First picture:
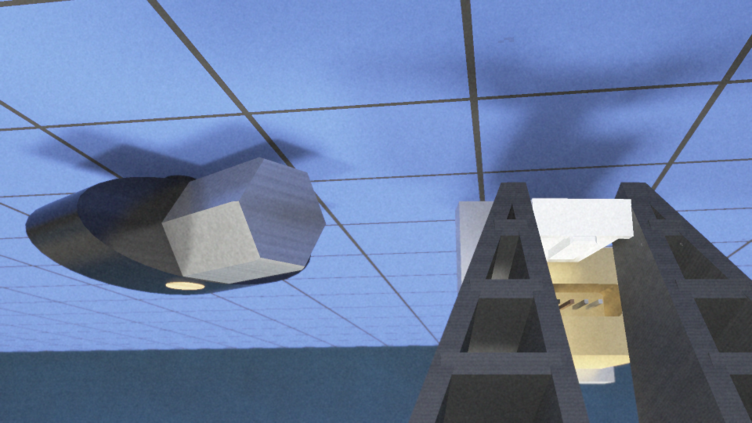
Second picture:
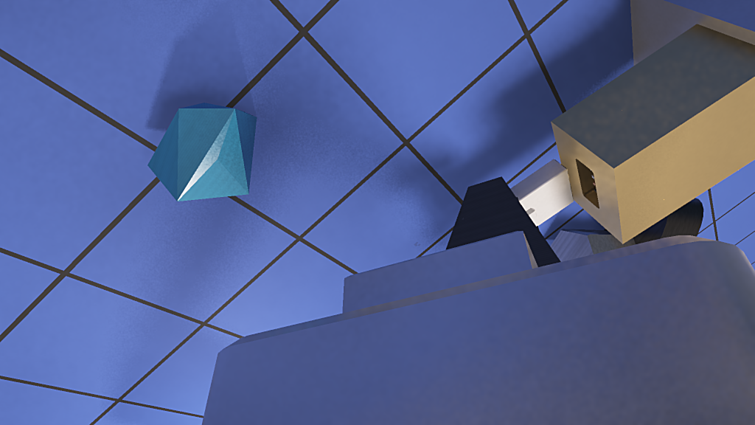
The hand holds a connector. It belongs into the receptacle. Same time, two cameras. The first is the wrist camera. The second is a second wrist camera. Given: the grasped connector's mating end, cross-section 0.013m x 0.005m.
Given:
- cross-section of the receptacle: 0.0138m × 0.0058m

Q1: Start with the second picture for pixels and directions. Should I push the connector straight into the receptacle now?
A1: No. Shift the connector 3.7 mm down in the image and 10.5 mm closer to the camera. Then slide it straight in.
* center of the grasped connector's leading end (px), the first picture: (542, 248)
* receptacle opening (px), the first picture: (581, 300)
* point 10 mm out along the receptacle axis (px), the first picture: (598, 290)
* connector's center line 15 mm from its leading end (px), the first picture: (565, 230)
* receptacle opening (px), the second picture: (587, 184)
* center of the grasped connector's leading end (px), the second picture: (564, 180)
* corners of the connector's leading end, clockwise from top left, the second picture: (553, 157), (567, 168), (574, 201), (561, 190)
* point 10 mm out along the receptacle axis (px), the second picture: (549, 209)
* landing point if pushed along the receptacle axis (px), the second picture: (565, 179)
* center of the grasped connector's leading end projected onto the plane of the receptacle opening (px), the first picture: (541, 248)
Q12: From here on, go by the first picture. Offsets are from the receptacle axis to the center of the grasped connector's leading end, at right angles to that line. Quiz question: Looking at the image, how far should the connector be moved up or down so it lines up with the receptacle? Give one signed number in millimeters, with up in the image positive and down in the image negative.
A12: -9.2 mm
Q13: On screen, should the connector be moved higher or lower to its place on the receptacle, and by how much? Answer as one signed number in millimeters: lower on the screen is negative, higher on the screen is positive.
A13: -9.2 mm
